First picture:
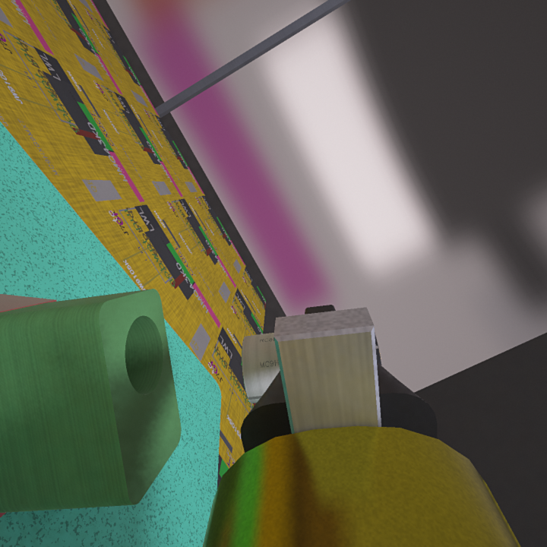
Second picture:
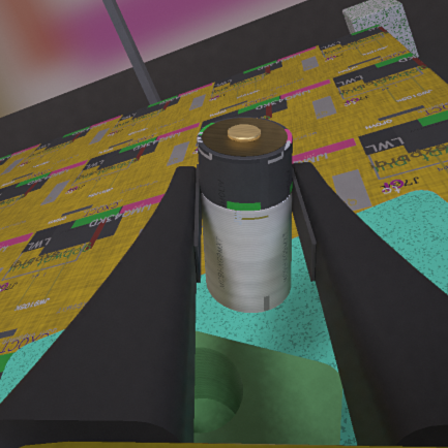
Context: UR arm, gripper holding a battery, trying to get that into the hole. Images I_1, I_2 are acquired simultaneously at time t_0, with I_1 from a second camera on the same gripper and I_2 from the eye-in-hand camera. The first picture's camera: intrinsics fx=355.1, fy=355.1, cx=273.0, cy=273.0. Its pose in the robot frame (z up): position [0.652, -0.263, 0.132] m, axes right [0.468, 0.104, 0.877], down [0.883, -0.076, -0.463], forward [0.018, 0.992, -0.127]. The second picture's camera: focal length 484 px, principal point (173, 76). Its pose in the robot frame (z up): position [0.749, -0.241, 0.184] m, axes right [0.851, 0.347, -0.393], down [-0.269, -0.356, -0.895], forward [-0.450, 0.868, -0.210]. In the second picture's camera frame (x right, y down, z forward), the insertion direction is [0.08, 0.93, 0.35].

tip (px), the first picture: (248, 369)
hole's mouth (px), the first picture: (146, 354)
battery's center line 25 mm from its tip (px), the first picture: (310, 361)
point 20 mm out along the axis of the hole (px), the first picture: (197, 348)
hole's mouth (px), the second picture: (198, 386)
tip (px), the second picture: (248, 280)
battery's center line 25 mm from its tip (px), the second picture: (246, 212)
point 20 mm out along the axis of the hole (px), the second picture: (194, 340)
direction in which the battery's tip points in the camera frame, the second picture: [0.07, 0.94, 0.33]
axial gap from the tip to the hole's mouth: 0.0343 m
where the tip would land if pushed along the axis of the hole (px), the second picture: (250, 361)
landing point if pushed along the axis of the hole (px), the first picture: (166, 377)

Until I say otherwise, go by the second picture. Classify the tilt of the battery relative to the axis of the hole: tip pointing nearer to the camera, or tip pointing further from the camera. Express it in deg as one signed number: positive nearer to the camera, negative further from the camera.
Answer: 1.4

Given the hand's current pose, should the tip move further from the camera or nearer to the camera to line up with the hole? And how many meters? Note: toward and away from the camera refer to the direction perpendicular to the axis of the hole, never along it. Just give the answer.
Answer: nearer, 0.0088 m

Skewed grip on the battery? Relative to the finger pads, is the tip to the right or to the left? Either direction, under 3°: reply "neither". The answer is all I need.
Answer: neither
